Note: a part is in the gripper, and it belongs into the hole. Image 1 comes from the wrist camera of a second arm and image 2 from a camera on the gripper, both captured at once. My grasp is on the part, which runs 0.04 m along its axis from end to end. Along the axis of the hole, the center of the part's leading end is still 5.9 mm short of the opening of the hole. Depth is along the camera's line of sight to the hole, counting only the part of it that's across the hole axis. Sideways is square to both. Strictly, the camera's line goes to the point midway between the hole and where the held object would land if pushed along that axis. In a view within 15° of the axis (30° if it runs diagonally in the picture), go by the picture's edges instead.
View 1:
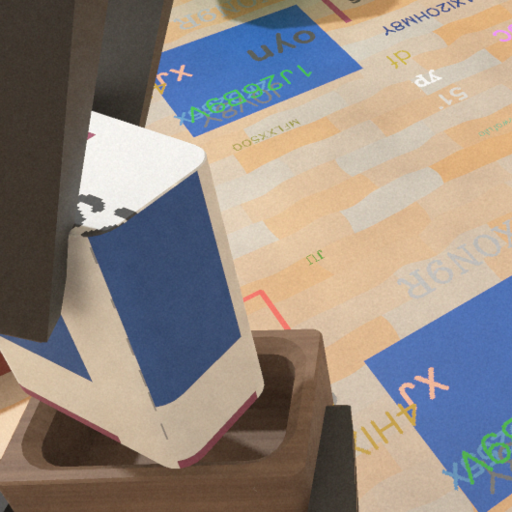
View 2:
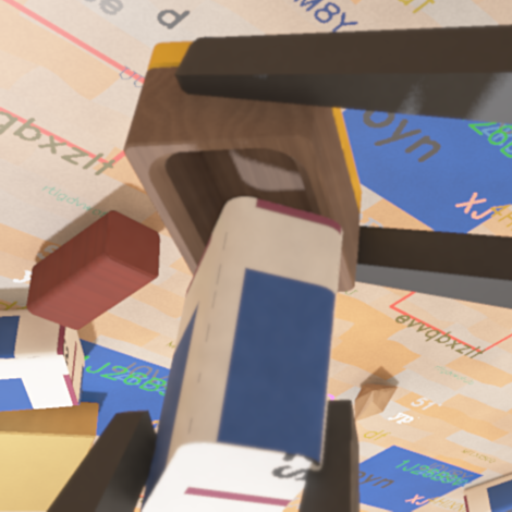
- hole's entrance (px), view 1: (171, 398)
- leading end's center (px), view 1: (142, 383)
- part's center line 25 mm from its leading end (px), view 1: (89, 252)
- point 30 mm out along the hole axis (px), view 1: (114, 247)
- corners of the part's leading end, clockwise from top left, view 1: (10, 385), (108, 306), (274, 380), (185, 478)
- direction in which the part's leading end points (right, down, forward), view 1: [0.00, 0.76, 0.65]
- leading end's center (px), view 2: (261, 263)
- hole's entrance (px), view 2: (251, 227)
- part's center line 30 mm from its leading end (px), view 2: (235, 430)
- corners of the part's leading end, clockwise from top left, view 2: (231, 191), (349, 222), (285, 321), (182, 299)
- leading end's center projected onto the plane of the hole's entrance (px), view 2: (265, 234)
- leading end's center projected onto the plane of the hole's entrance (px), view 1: (153, 408)
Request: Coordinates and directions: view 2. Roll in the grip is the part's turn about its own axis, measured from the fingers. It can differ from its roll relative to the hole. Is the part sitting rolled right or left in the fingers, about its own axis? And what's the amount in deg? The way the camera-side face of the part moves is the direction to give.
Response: right, 30°
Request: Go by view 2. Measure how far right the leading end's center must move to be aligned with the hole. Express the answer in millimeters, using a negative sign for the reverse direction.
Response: -2.5
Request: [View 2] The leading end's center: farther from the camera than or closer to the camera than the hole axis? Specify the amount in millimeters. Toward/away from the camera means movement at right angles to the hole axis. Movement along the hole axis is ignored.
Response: farther, 1.5 mm
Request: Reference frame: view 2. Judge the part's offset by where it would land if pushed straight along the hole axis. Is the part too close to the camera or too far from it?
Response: Too far
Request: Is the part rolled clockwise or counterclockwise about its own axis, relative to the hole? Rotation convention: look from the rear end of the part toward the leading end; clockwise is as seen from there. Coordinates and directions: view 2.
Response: clockwise
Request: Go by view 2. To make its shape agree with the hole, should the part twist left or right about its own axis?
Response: left
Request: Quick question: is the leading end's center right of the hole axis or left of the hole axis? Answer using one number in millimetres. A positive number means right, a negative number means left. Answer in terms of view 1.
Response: -2.9
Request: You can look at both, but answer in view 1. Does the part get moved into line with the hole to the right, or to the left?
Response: right
